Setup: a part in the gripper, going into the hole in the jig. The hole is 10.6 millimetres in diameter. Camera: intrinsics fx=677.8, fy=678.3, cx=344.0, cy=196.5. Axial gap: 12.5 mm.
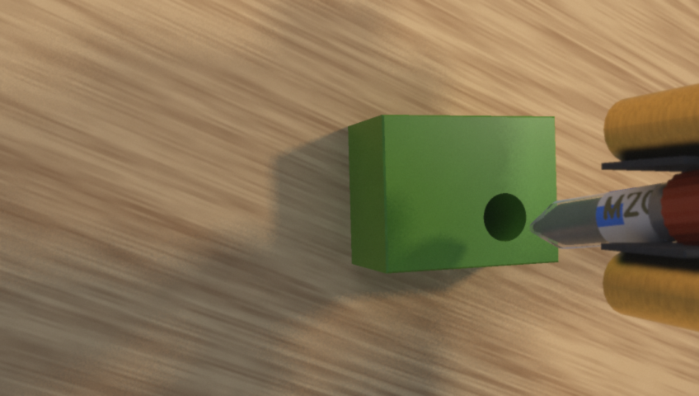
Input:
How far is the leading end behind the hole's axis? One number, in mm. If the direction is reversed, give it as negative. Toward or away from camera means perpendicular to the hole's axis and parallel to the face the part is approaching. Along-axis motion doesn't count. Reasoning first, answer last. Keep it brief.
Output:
Leading end at (534,227), hole at (505,217)
Gap along the axis ≈ 12.5 mm
Pushed straight in, it lands at (501,225)
Its miss has a component of 3.0 px toward the viewer
Scale that way ≈ 4.04 px/mm
Offset = 3.0 / 4.04 = 0.7 mm
Answer: -0.7

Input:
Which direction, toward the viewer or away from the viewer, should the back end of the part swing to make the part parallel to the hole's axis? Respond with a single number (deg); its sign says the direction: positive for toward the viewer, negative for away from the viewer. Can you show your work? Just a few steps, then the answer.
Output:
Leading end at (534,227)
30 mm back along its center line: (656,213)
If it were straight, that would be at (641,234)
The difference has a component of 15.4 px away from the viewer
At about 5.13 px/mm, that's 15.4 / 5.13 = 3.0 mm
Its back end leans asin(3.0 / 30) = 6° that way, so its leading end points toward the viewer
Answer: 6

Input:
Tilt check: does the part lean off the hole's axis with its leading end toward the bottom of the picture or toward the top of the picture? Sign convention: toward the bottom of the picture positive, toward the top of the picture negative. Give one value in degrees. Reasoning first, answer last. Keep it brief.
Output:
Leading end at (534,227)
30 mm back along its center line: (656,213)
If it were straight, that would be at (641,234)
The difference has a component of 22.3 px toward the top of the picture
At about 6.28 px/mm, that's 22.3 / 6.28 = 3.6 mm
Its back end leans asin(3.6 / 30) = 7° that way, so its leading end points toward the bottom of the picture
Answer: 7

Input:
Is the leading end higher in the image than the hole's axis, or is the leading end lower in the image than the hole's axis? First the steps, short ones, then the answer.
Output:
Leading end at (534,227), hole at (505,217)
Gap along the axis ≈ 12.5 mm
Pushed straight in, it lands at (501,225)
Its miss has a component of 8.7 px toward the bottom of the picture
Scale that way ≈ 4.58 px/mm
Offset = 8.7 / 4.58 = 1.9 mm
Answer: Lower
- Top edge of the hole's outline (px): (506,193)
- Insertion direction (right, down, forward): [-0.30, 0.01, 0.95]
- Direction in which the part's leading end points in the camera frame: [-0.40, 0.12, 0.91]
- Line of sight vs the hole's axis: 31 degrees
